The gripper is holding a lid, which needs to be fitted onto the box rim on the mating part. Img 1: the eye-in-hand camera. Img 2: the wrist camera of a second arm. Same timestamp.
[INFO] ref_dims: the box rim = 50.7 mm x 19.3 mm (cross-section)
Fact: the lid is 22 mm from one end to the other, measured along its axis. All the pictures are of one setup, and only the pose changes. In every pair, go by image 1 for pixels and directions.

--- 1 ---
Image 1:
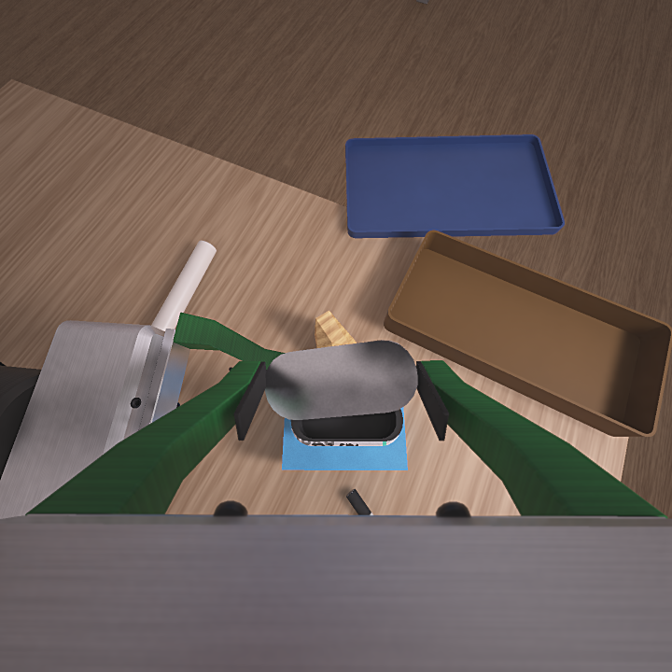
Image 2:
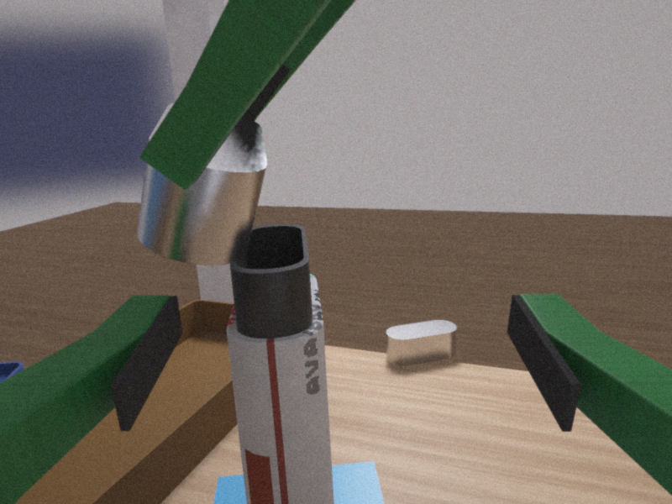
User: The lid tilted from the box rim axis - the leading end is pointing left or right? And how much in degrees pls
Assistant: Right, 10 deg
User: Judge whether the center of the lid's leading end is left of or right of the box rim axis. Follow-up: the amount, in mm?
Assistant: 0.0 mm
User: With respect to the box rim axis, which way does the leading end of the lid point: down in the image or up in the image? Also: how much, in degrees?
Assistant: Up, 18 deg
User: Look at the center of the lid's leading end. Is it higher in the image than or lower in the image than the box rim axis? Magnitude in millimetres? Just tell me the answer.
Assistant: Higher, 18.7 mm
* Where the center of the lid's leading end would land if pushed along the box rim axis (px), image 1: [346, 377]

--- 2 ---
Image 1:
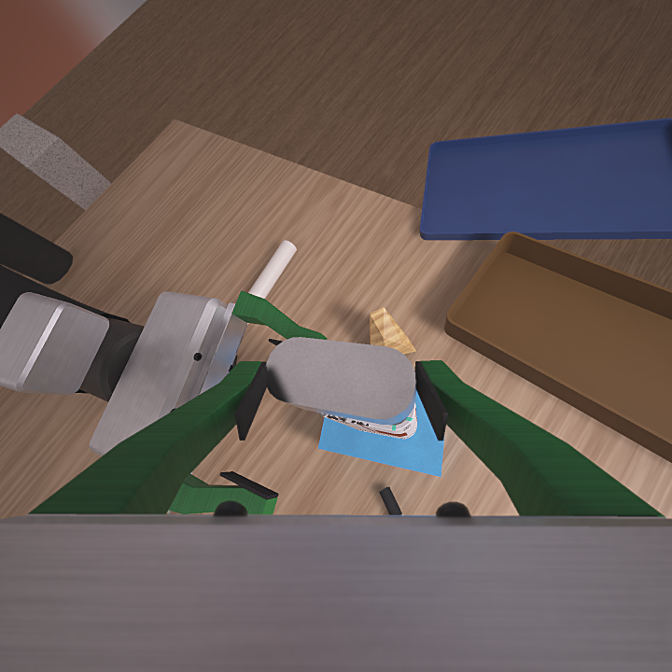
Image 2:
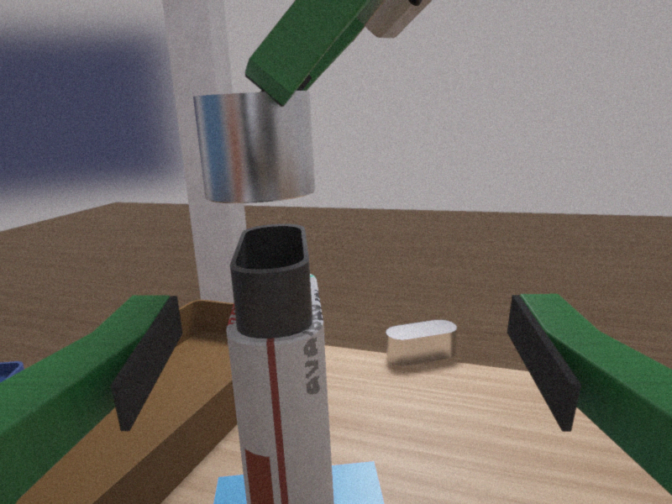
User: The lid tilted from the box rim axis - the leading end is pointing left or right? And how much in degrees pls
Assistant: 0 deg
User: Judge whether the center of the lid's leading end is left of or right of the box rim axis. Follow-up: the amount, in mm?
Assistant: Right, 0.1 mm
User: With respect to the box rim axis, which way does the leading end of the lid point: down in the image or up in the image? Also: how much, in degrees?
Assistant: 0 deg
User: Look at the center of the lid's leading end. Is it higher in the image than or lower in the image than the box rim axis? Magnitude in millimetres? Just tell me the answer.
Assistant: Higher, 0.6 mm
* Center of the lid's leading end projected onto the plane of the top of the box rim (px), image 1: [355, 393]
